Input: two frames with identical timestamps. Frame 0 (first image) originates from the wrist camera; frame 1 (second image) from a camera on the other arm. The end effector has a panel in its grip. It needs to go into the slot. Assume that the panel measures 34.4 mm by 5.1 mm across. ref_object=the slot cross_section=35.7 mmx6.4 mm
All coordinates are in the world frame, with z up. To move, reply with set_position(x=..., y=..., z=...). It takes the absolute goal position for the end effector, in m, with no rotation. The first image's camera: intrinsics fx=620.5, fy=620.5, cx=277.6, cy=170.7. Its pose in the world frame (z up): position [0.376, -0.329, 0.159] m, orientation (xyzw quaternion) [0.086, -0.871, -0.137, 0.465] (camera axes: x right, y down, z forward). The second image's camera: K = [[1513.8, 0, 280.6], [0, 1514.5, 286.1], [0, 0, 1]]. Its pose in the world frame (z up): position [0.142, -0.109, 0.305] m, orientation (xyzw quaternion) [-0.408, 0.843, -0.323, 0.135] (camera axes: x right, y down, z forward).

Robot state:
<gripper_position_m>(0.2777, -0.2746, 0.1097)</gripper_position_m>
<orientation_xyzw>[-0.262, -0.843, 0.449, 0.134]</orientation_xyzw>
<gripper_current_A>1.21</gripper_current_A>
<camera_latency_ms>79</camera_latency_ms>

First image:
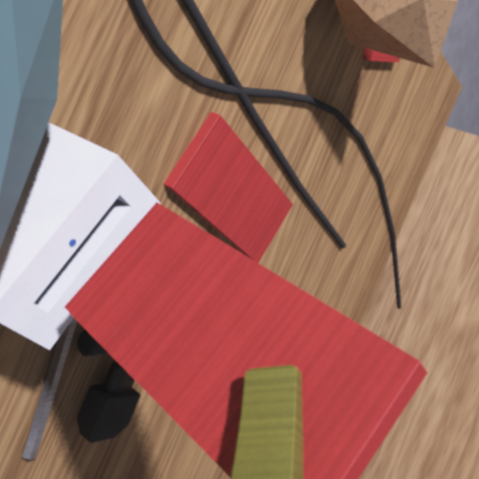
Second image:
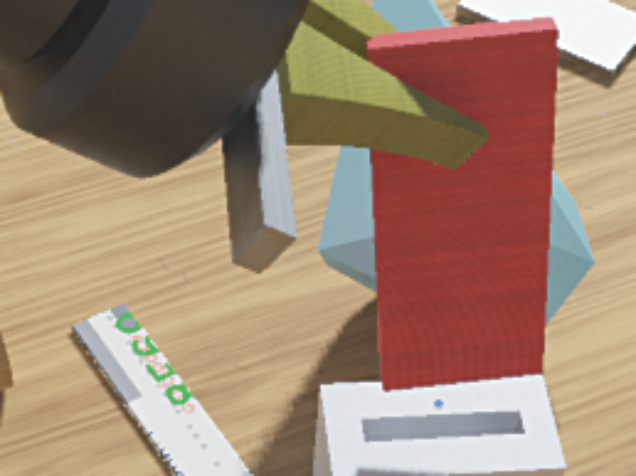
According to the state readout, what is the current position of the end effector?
(0.2777, -0.2746, 0.1097)
